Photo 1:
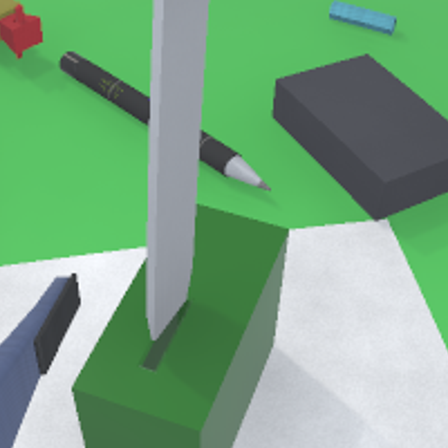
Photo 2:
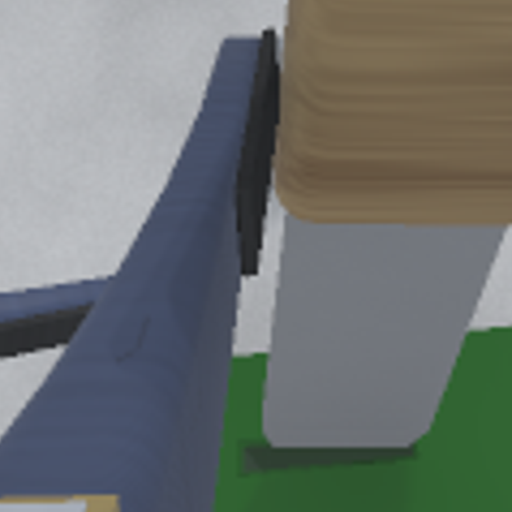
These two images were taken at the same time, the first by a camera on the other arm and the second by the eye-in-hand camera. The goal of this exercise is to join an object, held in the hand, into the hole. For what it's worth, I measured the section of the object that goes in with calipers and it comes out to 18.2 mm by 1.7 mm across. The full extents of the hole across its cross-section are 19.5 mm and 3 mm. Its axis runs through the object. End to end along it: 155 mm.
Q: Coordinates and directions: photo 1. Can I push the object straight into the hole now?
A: Not yet. Swing the object's rear end 3° to the left and 12° nearer to the camera, pivoting on its bottom. Twist it 3° anticlockwise, as seen from its rear end. Move the object 0.7 mm to the left and 1.7 mm nearer to the camera. Then push it straight in.
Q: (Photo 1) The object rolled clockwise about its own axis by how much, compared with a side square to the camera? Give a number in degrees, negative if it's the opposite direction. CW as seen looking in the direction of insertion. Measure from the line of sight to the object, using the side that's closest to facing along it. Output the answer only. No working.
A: +24
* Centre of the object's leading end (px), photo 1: [169, 319]
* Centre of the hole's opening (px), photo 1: [166, 330]
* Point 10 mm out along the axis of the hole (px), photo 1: [165, 299]
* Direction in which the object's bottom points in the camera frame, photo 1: [-0.08, 0.78, 0.62]
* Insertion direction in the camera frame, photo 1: [-0.05, 0.63, 0.78]
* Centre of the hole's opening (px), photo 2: [326, 449]
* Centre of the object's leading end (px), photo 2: [340, 443]
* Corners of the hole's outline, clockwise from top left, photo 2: [241, 445], [410, 427], [412, 453], [242, 471]
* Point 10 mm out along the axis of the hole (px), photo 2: [312, 428]
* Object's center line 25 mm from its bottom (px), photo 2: [358, 371]
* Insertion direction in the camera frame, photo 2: [0.14, 0.38, 0.91]
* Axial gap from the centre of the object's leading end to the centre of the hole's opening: 1.7 mm
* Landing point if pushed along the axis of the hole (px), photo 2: [342, 447]
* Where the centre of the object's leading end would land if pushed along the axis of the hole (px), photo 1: [169, 324]
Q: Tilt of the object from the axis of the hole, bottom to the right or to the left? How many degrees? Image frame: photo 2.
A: 12° left
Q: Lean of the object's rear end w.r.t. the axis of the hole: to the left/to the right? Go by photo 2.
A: Right
